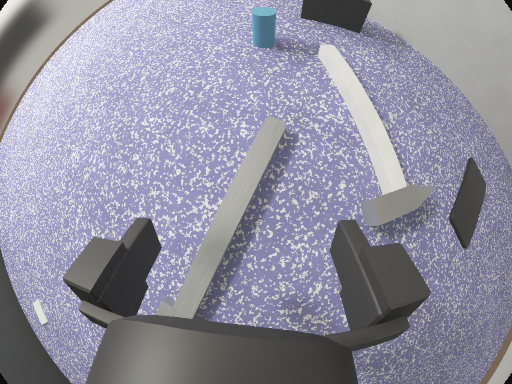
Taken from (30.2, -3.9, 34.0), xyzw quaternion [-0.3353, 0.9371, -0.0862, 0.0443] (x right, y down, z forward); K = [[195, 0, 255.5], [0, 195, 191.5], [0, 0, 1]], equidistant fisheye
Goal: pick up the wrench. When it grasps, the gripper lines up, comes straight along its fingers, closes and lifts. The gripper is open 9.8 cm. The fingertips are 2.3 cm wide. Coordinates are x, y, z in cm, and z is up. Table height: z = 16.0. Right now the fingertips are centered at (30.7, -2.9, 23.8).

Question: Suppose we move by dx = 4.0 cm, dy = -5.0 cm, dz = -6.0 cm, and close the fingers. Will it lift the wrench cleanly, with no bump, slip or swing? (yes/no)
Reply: no

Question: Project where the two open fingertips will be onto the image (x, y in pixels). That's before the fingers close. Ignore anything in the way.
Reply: (196, 162) and (304, 161)
